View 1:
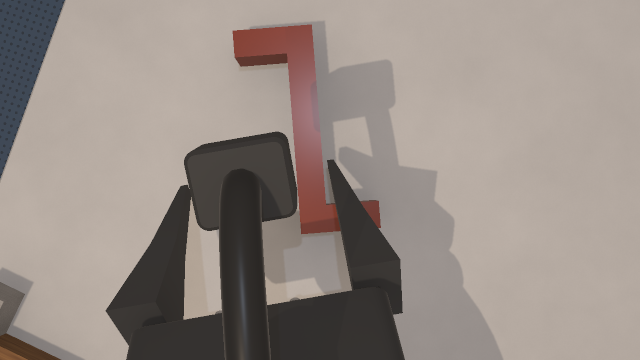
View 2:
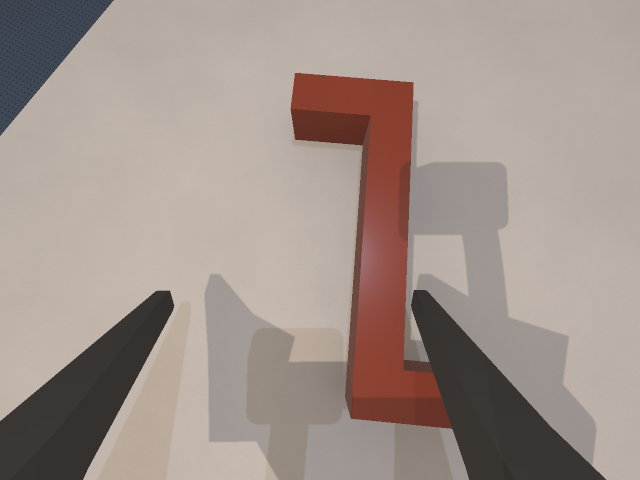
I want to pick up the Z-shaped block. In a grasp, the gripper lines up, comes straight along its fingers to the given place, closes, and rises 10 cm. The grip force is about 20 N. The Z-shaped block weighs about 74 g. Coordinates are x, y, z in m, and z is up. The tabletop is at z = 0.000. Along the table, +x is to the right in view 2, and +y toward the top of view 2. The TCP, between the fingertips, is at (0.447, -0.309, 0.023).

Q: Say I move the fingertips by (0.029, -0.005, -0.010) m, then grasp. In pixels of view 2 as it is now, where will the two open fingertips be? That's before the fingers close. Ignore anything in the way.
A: (257, 312) and (480, 311)

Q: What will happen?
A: It's held firmly, and lifts cleanly.
